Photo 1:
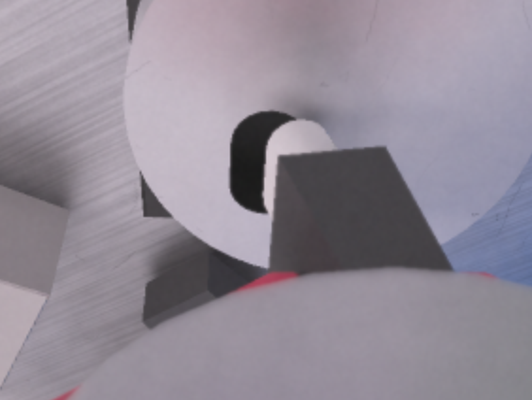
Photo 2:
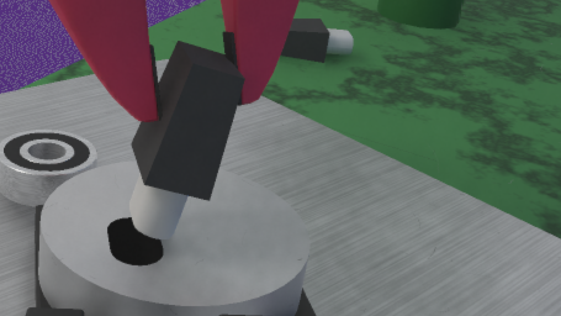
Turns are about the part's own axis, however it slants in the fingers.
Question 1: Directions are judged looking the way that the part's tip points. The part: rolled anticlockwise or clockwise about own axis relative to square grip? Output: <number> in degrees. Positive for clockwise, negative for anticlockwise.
10
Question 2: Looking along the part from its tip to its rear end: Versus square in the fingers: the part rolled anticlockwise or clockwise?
anticlockwise
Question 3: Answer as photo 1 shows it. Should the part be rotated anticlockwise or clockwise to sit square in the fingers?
anticlockwise
